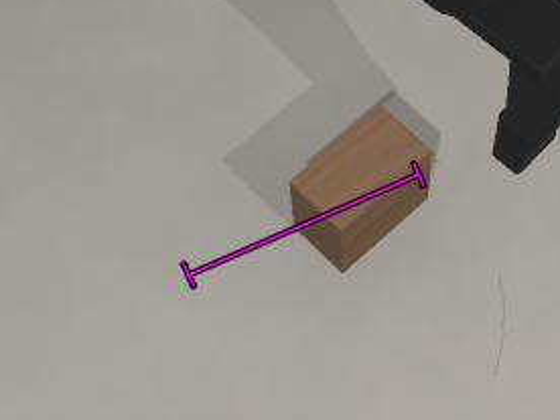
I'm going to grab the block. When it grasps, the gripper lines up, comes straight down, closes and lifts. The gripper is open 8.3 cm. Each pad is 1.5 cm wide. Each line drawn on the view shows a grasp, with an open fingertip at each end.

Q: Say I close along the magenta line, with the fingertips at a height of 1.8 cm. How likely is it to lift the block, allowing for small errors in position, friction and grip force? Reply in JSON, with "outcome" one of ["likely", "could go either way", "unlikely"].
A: {"outcome": "unlikely"}
